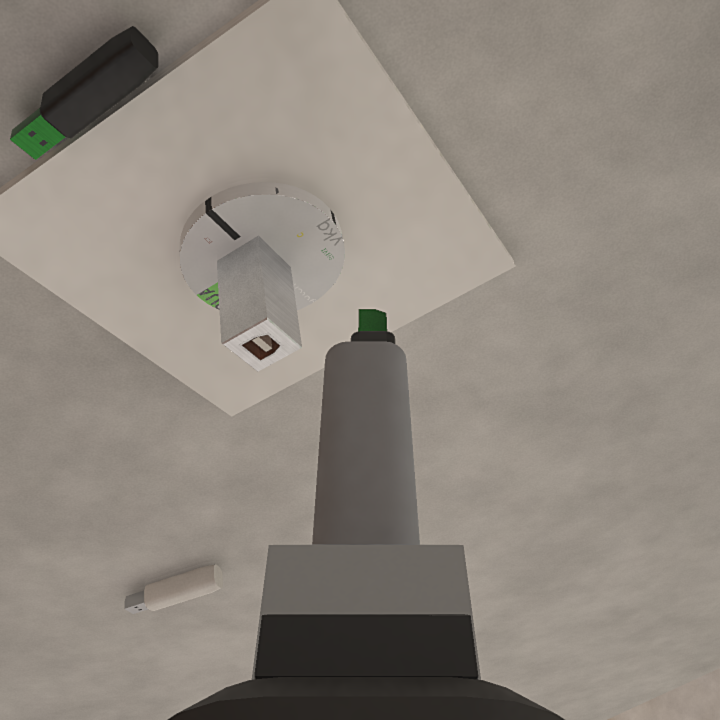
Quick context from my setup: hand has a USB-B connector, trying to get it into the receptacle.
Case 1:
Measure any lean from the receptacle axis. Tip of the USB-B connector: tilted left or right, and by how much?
Right by 8°
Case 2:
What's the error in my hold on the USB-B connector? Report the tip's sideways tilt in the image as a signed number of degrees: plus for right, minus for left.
8°
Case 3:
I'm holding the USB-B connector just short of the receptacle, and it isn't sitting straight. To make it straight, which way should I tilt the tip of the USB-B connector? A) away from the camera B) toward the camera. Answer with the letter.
B
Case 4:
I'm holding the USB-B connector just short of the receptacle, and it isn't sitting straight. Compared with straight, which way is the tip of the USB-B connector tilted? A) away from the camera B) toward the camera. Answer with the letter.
A
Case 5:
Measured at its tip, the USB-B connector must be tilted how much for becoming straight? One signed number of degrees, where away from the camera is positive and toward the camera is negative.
-15°
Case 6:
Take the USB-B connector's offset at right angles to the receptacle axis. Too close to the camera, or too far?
Too close.
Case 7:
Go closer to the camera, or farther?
Farther.
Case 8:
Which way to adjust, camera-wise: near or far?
Far.
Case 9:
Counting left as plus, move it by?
30.4 mm
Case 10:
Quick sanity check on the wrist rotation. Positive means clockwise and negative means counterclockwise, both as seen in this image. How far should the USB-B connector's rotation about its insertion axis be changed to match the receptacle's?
-33°
